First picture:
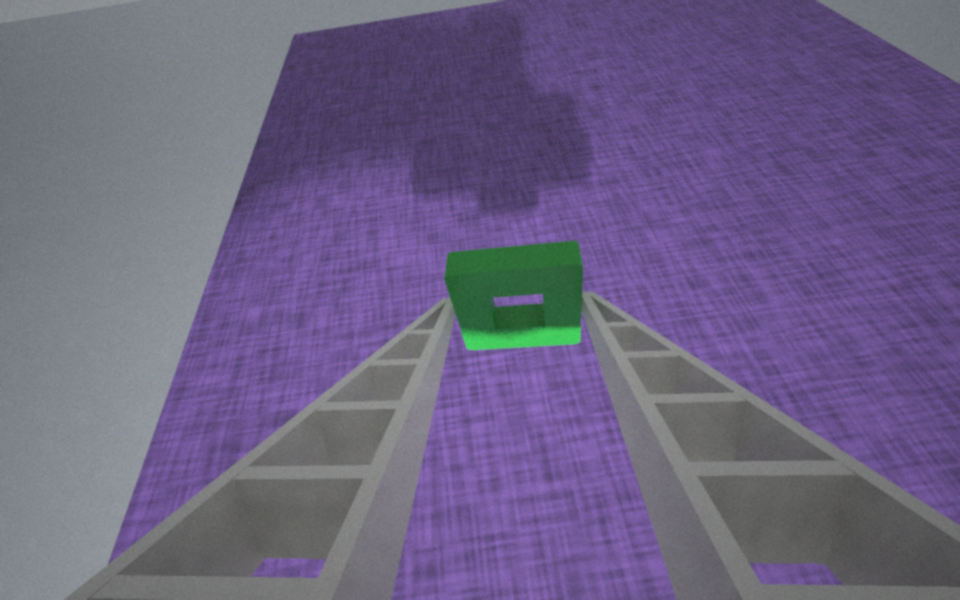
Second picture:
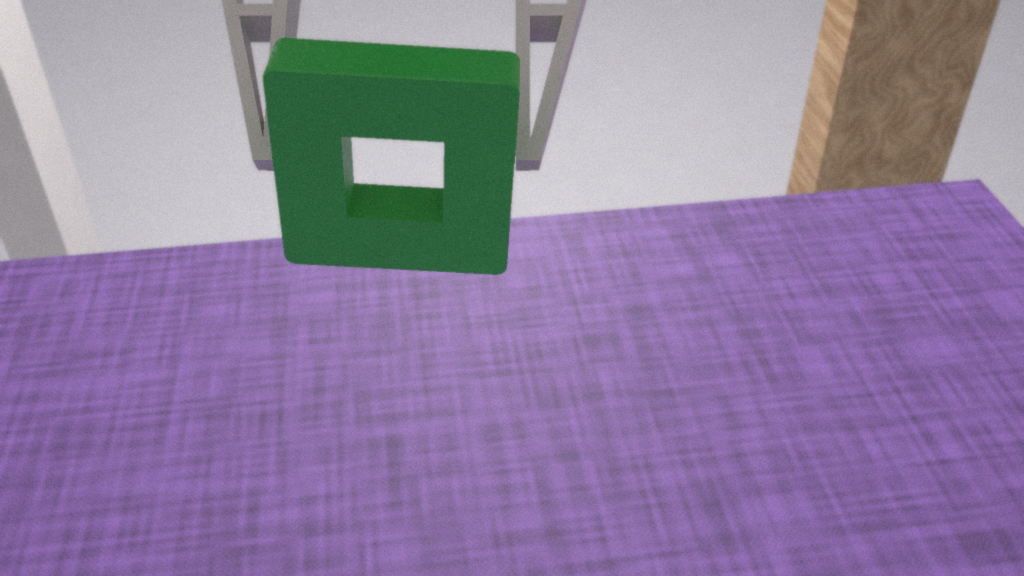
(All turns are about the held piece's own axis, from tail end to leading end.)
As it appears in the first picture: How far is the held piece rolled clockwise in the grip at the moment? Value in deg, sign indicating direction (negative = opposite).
-4

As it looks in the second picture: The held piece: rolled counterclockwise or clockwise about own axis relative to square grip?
Clockwise

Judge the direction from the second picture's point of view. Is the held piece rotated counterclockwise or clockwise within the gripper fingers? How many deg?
Clockwise, 4 degrees

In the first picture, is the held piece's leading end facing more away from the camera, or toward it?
Away

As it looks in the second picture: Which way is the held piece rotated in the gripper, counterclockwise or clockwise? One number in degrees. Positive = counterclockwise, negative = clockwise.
-4
